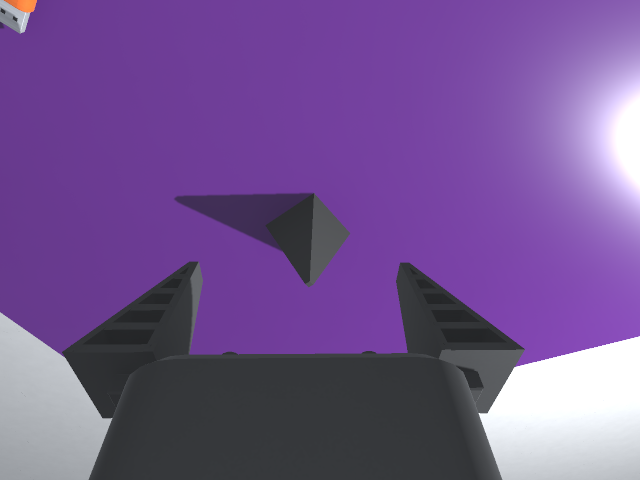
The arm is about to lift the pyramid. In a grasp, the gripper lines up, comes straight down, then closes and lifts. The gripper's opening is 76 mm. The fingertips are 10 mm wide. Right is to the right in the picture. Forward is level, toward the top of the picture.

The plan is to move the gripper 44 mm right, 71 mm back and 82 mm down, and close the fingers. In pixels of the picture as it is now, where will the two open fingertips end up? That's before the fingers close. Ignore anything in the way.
(313, 263) and (426, 263)

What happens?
A finger hits the pyramid on the way in.
